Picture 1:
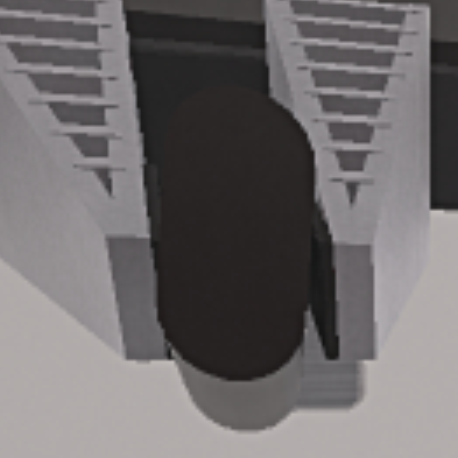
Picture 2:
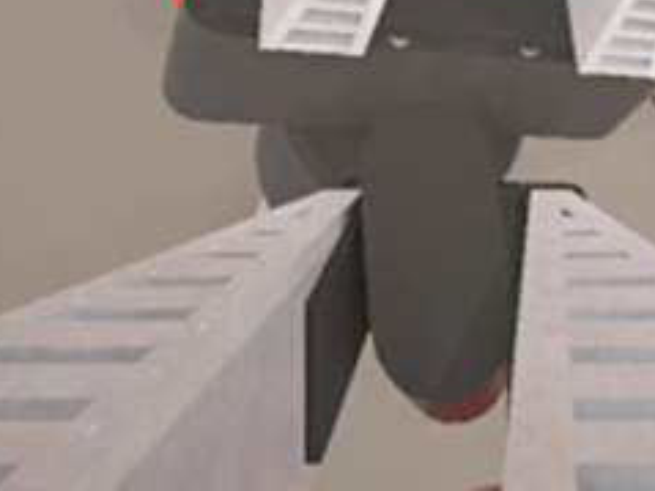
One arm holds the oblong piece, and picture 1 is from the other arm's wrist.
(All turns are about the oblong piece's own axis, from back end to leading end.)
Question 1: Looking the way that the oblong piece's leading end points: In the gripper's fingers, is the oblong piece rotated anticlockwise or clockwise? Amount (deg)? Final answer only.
Anticlockwise, 11°
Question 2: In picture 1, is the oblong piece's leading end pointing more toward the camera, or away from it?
Toward
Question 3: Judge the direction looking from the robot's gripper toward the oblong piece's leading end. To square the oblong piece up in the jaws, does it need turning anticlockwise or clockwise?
Clockwise
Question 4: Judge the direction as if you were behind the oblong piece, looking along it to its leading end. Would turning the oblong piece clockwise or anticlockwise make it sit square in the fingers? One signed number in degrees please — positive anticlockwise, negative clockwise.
-11
